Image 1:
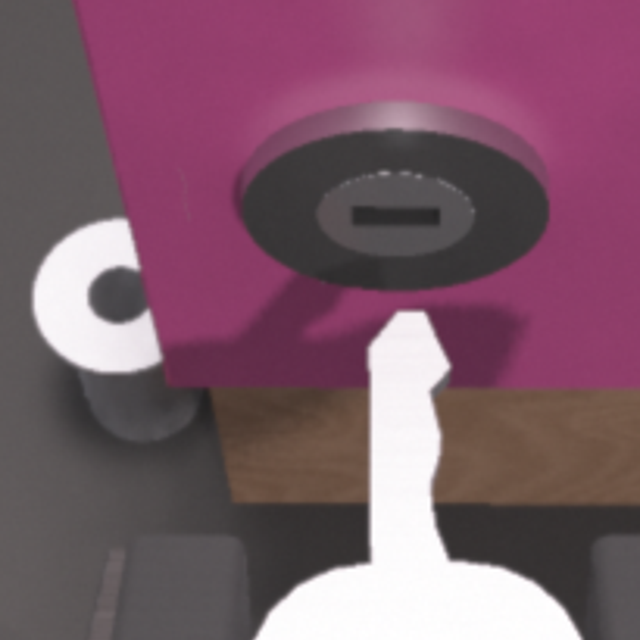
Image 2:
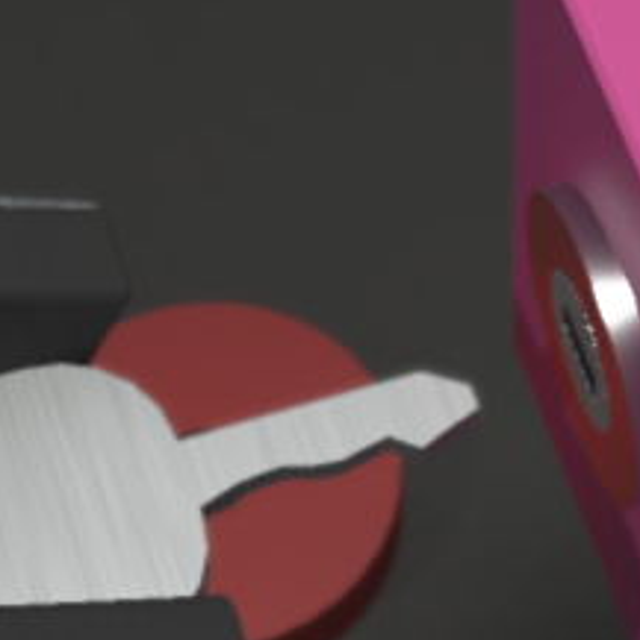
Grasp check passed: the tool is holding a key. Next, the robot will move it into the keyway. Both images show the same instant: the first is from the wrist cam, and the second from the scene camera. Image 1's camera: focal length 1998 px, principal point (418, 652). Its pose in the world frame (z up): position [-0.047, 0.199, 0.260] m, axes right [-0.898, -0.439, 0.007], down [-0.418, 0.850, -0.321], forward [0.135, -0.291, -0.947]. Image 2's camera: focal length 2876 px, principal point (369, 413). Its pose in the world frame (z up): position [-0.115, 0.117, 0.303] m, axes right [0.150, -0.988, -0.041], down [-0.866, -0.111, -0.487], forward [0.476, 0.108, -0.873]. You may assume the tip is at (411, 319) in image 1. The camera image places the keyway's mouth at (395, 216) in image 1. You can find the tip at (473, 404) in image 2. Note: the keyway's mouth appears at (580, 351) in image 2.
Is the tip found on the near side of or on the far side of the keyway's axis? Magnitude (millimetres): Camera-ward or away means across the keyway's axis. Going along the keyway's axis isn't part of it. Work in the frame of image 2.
0.2 mm to the far side
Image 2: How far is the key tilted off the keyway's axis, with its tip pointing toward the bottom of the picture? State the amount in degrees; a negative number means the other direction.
0.3
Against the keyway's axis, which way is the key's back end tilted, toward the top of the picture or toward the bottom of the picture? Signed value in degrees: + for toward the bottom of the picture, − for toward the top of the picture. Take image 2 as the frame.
-0.3
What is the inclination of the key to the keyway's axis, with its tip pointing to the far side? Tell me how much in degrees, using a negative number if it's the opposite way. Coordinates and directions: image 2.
2.5
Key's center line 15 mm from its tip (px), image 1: (414, 494)
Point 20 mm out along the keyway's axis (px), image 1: (394, 448)
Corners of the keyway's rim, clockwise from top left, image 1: (351, 206), (440, 206), (439, 225), (352, 225)
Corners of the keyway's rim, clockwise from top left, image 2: (564, 302), (596, 380), (595, 400), (563, 322)
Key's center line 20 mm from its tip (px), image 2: (208, 480)
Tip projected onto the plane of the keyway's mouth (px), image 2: (585, 371)
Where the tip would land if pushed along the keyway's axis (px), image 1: (411, 222)
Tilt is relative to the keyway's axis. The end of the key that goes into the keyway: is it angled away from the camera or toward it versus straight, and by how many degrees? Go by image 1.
Away from the camera, 2.3°
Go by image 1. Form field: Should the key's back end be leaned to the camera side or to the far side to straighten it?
The back end should be leaned 2.3° to the far side.
